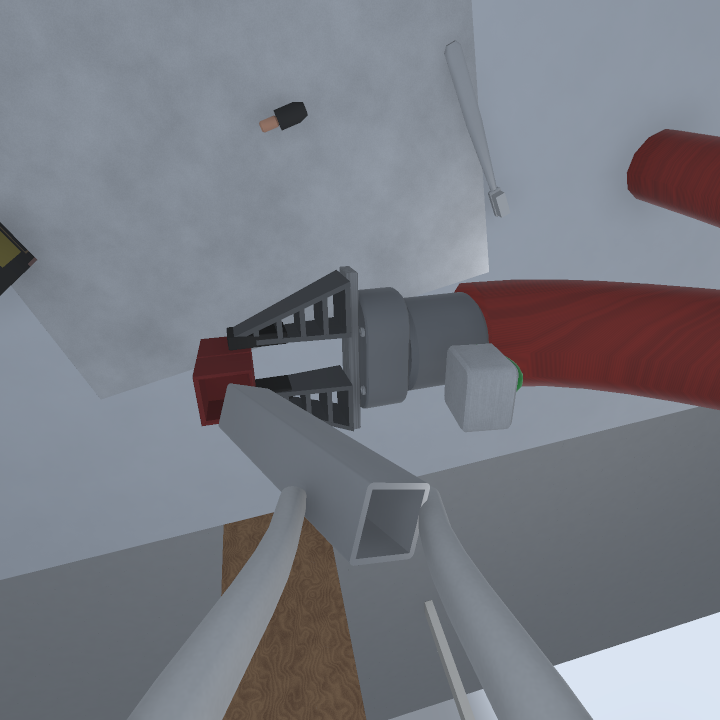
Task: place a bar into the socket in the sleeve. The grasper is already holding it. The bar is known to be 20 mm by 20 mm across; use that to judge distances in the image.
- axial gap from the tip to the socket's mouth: 0.0073 m

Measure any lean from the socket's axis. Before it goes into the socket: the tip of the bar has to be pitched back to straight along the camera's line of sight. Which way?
Toward the lens

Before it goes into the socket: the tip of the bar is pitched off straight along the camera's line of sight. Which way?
Away from the lens

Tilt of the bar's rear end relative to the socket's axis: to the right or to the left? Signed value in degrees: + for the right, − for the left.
18

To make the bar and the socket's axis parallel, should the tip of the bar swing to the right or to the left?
right
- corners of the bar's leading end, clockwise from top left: (228, 383), (270, 389), (261, 431), (217, 427)

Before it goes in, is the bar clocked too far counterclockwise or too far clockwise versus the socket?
clockwise

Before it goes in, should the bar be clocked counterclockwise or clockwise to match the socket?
counterclockwise
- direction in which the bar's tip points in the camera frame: [-0.54, -0.16, 0.82]
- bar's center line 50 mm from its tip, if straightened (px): (246, 479)
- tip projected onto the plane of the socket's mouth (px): (244, 400)
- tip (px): (245, 407)
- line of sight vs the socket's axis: 28°
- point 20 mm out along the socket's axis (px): (225, 421)
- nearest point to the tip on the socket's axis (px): (225, 406)

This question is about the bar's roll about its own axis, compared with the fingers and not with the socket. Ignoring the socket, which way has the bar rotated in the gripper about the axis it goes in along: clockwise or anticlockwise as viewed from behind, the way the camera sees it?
clockwise

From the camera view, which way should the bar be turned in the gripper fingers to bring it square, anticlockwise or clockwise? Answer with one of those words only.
anticlockwise
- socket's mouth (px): (226, 398)
